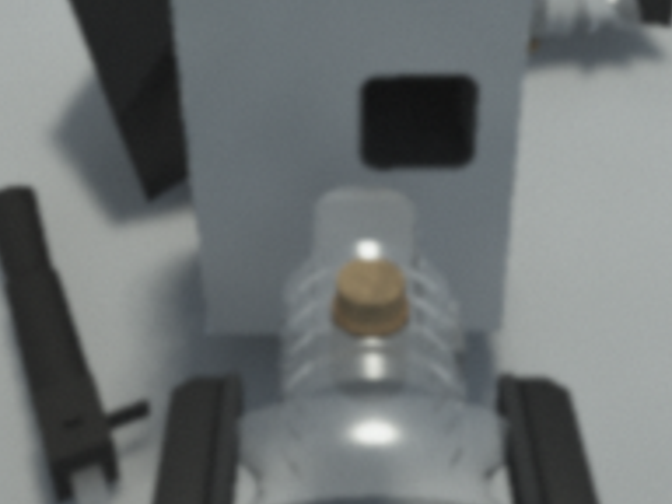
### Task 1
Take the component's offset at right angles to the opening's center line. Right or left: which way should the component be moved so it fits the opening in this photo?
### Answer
right
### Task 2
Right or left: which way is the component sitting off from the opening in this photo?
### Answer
left
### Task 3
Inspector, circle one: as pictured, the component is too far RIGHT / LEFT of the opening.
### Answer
Left
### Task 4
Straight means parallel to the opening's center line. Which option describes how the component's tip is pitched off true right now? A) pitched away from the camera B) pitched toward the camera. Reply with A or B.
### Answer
A
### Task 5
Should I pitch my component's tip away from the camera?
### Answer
No.
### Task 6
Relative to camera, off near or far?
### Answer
Far
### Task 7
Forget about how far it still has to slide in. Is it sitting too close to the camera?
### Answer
No
